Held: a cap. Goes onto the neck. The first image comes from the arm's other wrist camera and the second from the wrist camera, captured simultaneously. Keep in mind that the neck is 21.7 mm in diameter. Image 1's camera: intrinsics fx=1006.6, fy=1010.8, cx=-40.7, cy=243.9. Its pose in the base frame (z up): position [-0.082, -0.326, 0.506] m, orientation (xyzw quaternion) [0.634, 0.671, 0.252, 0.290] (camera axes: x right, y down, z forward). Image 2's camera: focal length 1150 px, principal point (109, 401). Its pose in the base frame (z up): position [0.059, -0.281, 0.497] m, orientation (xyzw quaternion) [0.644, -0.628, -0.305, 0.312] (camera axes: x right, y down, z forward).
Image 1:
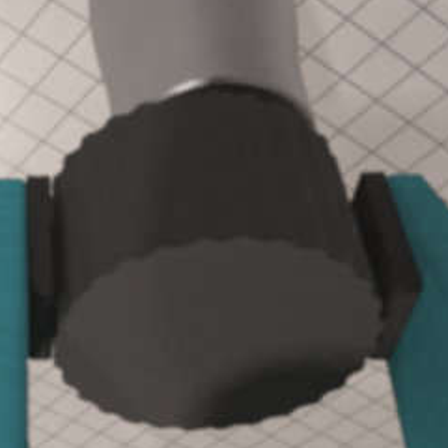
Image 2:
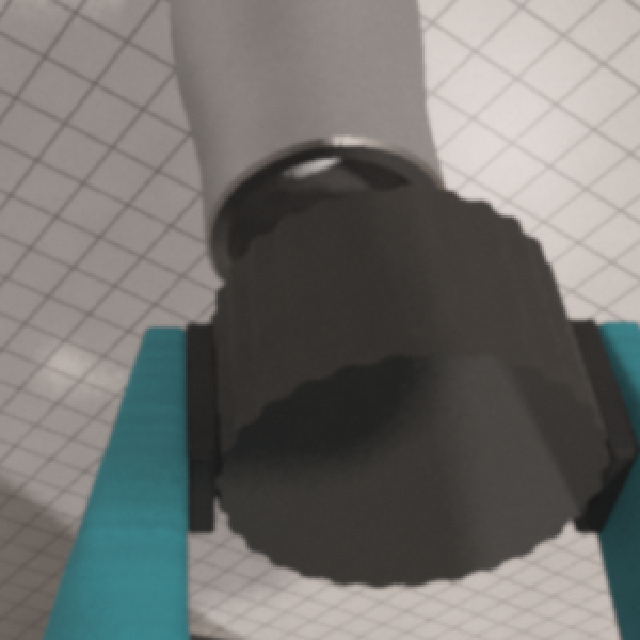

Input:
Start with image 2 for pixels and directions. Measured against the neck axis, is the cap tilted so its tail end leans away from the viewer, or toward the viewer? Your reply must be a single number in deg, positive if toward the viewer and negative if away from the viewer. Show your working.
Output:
If it were straight, the cap would be seen about 49° from end-on
It's seen about 45° from end-on
Its tail end leans 49 - 45 = 4° toward the viewer, so its leading end points away from the viewer
=> 4

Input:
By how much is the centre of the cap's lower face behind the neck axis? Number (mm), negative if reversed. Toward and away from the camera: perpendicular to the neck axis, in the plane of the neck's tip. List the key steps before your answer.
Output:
Image 2: leading end at (379, 320), neck at (327, 237)
Image 1: leading end at (190, 202), neck at (215, 161)
Let g be the gap along the axis, d the offset away from image 2's camera, and s the offset to the right in image 2
s ≈ 3.1 mm
In image 2 it looks 7.8 mm out along the axis: 0.7 g + 0.71 d - 0.01 s = 7.8
In image 1 it looks 3.6 mm out along the axis: 0.66 g - 0.75 d - 0.01 s = 3.6
Solving: g = 8.5 mm, d = 2.6 mm
=> 2.6
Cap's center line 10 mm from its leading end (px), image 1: (202, 279)
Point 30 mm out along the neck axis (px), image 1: (253, 386)
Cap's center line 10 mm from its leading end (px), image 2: (394, 408)
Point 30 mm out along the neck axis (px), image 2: (374, 523)
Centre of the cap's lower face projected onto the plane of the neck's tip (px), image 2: (365, 250)
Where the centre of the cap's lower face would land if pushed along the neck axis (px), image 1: (183, 148)

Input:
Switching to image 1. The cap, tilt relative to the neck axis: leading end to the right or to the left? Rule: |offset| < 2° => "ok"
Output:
ok

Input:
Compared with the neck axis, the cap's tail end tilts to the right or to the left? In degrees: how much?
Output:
Right, 1°

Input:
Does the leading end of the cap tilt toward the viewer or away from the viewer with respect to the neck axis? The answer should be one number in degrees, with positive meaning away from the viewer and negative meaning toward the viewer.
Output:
-4
